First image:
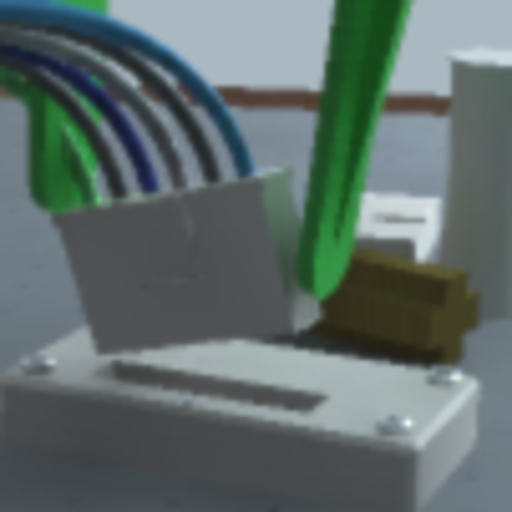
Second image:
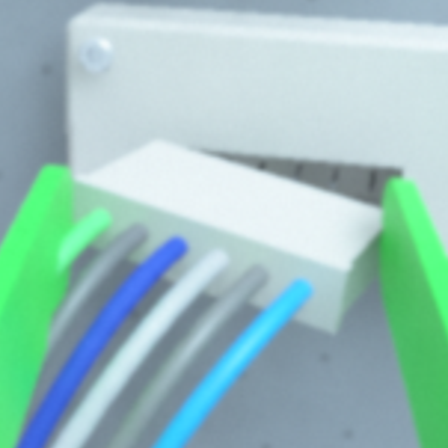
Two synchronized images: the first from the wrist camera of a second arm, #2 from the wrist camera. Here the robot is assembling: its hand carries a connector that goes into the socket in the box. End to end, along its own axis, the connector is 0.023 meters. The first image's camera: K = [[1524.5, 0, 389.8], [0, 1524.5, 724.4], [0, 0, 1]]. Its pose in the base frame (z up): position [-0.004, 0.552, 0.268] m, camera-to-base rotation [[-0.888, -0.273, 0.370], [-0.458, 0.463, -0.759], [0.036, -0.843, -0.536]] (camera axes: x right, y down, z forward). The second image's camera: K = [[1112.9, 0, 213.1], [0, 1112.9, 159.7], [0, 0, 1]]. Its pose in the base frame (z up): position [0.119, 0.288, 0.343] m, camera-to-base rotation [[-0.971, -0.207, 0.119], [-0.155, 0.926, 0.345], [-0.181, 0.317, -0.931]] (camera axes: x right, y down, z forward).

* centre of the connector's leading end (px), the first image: (206, 337)
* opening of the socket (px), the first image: (208, 385)
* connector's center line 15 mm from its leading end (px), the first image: (181, 243)
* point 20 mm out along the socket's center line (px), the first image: (204, 262)
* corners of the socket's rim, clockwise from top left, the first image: (87, 376), (114, 359), (330, 395), (309, 413)
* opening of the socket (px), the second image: (274, 183)
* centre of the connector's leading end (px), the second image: (267, 201)
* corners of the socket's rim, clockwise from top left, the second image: (152, 145), (404, 167), (399, 222), (151, 198)
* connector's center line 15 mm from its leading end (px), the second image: (224, 233)
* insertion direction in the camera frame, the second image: [0.18, -0.32, 0.93]
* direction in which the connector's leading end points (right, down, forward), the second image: [0.44, -0.27, 0.86]
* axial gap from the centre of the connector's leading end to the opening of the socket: 8 mm
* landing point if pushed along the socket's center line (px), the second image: (274, 183)
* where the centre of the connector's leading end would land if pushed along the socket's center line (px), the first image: (208, 385)

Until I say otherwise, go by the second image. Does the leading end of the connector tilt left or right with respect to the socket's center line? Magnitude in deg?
right, 15.3°

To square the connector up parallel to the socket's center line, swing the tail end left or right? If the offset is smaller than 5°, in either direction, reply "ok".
right

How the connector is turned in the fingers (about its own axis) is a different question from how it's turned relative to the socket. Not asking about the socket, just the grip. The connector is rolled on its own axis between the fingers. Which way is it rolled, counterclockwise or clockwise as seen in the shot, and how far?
Clockwise, 7.0°

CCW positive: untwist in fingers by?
+7.0°

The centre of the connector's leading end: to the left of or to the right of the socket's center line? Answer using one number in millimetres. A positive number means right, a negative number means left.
0

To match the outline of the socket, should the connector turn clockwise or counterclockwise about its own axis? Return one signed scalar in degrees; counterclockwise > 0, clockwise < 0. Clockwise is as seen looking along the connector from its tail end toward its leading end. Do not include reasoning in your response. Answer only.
6.6
